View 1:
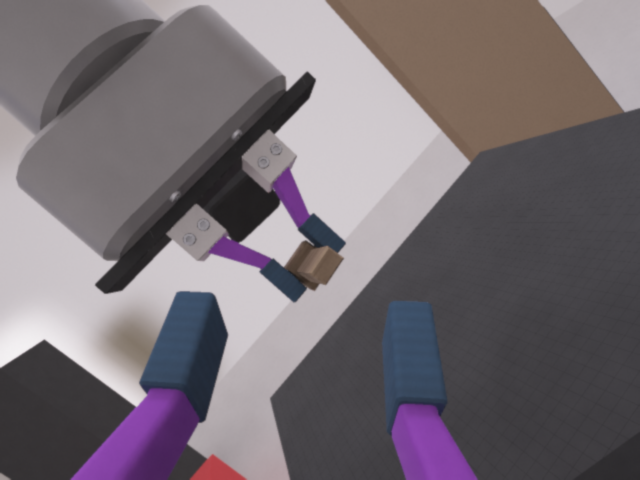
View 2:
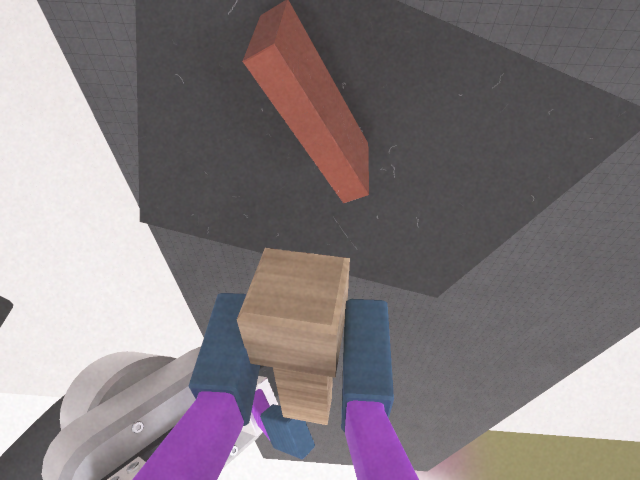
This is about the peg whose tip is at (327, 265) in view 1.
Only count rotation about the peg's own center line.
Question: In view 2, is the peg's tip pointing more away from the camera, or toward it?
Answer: Away

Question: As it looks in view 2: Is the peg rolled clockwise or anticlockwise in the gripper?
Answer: Clockwise

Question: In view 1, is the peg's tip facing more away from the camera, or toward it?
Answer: Toward
